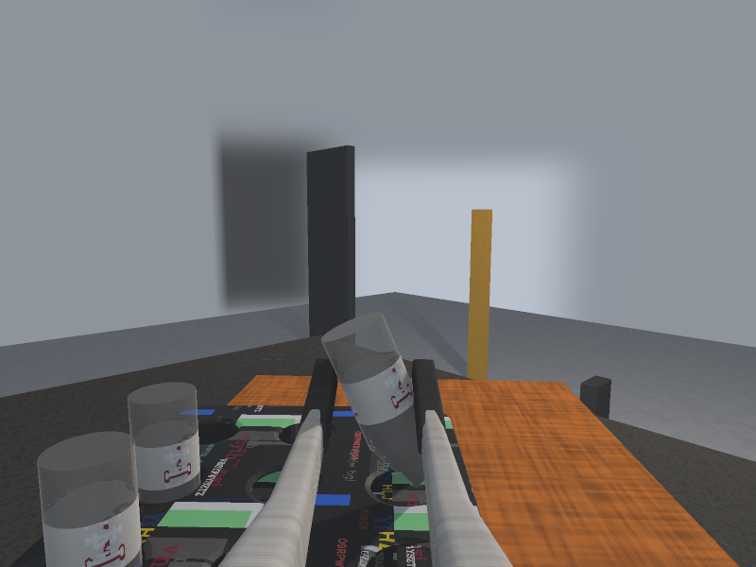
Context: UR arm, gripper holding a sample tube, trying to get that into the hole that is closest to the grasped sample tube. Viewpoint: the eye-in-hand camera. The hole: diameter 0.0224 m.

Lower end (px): (419, 482)
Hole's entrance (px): (403, 484)
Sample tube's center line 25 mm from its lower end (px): (390, 415)
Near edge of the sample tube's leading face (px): (419, 487)
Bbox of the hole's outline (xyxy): [370, 467, 437, 503]
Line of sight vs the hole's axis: 60°
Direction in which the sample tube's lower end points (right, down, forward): [0.38, 0.91, 0.14]
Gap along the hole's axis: 3.0 mm
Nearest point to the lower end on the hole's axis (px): (403, 476)
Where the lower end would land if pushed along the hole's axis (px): (419, 491)
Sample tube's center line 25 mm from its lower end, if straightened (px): (420, 409)

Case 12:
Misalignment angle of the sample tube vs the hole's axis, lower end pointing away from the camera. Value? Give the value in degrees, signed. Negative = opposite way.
3

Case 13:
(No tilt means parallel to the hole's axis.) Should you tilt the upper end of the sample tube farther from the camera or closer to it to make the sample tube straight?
farther

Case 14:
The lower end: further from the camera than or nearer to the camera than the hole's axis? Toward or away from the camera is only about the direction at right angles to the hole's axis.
Nearer
